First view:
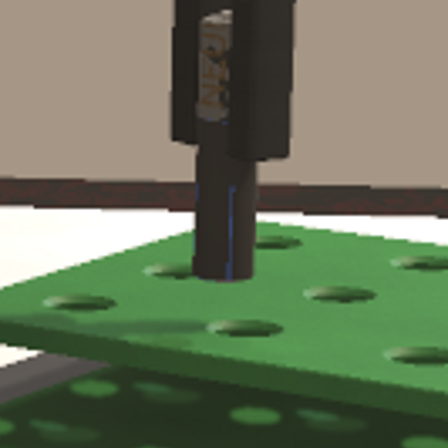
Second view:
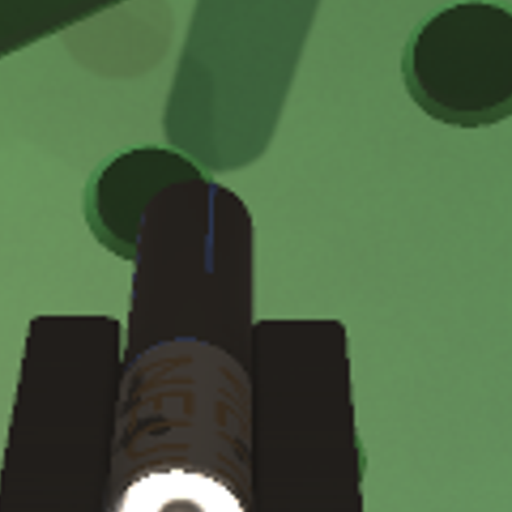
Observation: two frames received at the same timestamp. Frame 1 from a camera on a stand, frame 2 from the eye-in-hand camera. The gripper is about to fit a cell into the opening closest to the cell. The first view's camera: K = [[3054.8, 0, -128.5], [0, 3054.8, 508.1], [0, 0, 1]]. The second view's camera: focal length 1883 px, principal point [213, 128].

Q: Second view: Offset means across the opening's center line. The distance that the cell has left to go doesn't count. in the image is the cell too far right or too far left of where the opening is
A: too far right
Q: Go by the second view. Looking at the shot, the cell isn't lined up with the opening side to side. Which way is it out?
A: Right
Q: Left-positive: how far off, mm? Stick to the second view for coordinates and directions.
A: -4.3 mm
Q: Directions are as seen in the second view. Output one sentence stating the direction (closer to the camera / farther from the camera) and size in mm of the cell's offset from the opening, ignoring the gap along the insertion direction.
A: The cell is 2.2 mm closer to the camera.
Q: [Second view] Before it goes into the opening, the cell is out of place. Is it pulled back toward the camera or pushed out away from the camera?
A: Pulled back
